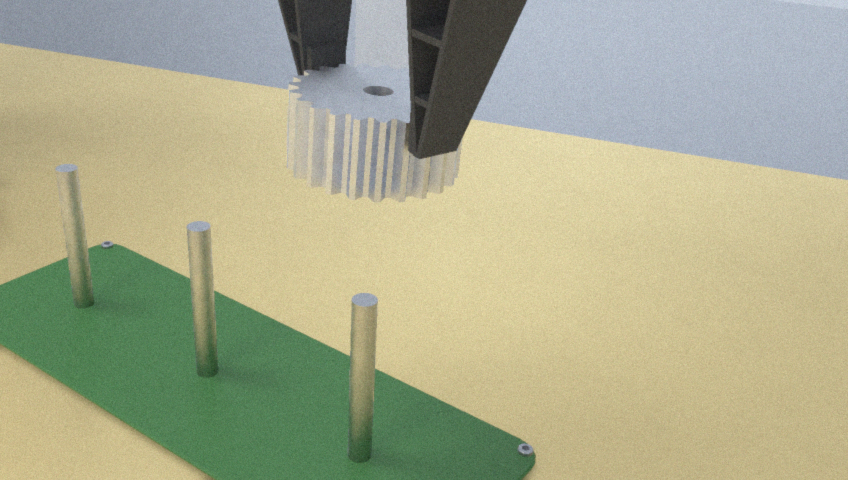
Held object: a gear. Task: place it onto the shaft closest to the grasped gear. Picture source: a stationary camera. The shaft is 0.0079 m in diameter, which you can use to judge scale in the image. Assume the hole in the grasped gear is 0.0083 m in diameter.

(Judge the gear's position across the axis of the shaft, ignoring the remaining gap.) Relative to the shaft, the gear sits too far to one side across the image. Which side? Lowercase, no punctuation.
right
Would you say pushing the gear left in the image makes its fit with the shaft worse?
No
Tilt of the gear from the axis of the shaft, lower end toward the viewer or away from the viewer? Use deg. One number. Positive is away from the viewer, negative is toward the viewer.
0
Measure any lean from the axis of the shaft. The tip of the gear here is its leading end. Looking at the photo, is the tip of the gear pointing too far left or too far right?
It's pointing too far left.
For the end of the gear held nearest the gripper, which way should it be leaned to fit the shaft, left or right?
left
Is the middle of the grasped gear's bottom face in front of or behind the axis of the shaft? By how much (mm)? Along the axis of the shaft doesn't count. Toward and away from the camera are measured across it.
In front, 0.5 mm
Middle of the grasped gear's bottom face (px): (372, 165)
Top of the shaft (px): (364, 299)
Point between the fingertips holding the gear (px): (374, 118)
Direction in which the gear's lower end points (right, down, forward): [-0.10, 0.88, 0.46]
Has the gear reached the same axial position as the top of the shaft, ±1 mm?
No
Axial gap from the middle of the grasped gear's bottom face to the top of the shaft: 44.2 mm
